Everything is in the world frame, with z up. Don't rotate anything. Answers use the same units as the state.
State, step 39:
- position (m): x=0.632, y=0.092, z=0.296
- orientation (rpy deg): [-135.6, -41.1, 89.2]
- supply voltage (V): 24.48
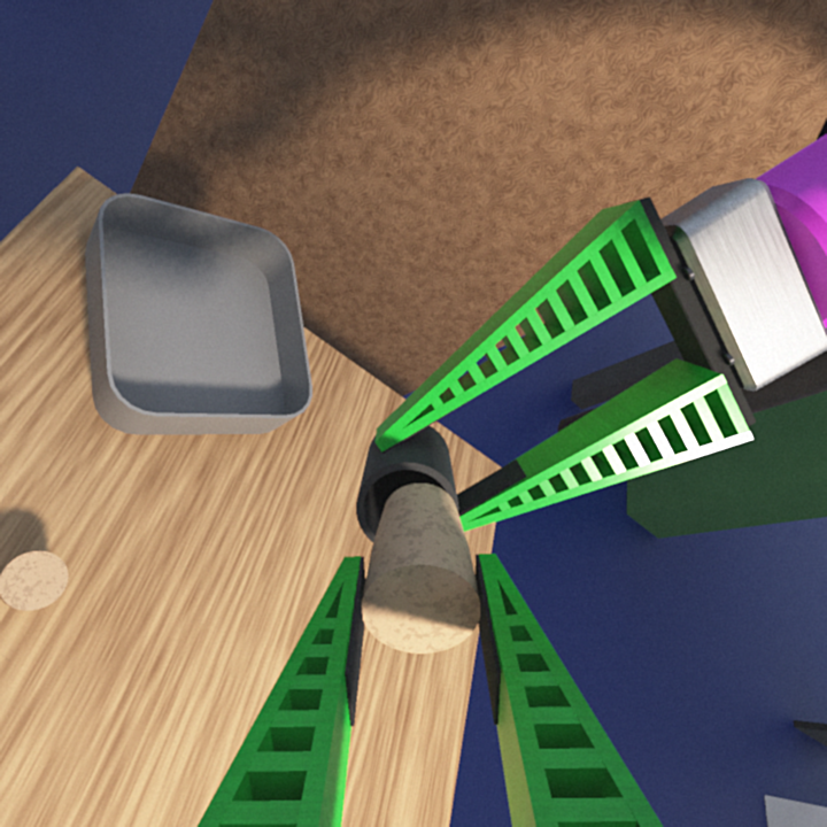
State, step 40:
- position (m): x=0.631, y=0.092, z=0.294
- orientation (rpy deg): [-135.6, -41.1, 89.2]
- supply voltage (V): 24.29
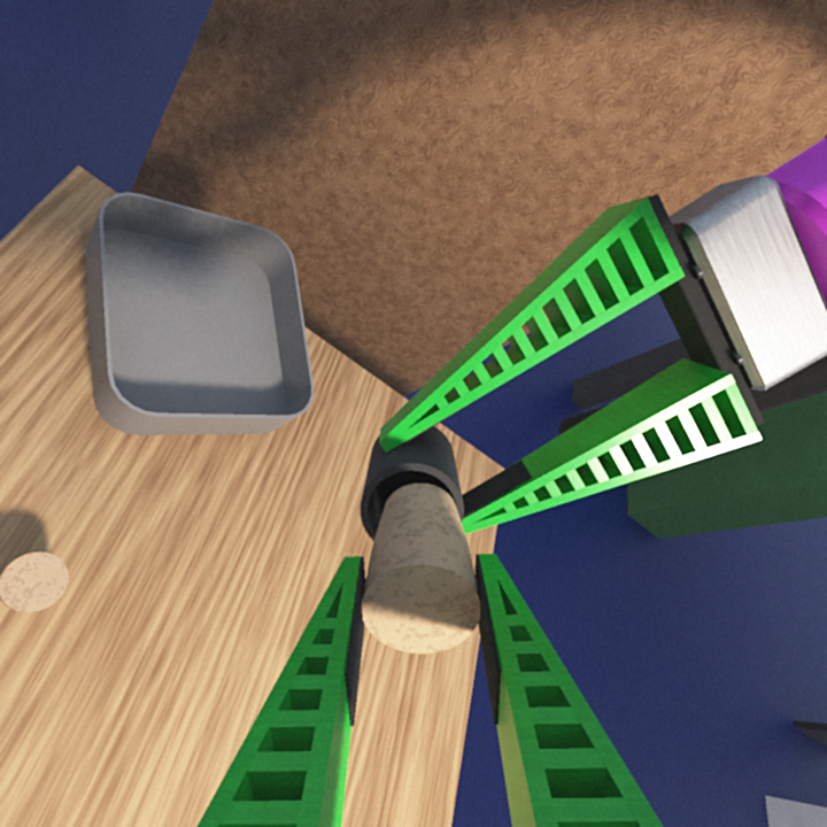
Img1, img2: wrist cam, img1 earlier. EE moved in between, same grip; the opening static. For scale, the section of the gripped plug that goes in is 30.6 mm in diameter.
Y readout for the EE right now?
0.092
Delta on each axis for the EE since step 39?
x=-0.001, y=0.000, z=-0.002
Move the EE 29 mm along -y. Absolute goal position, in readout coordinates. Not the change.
x=0.631, y=0.063, z=0.294
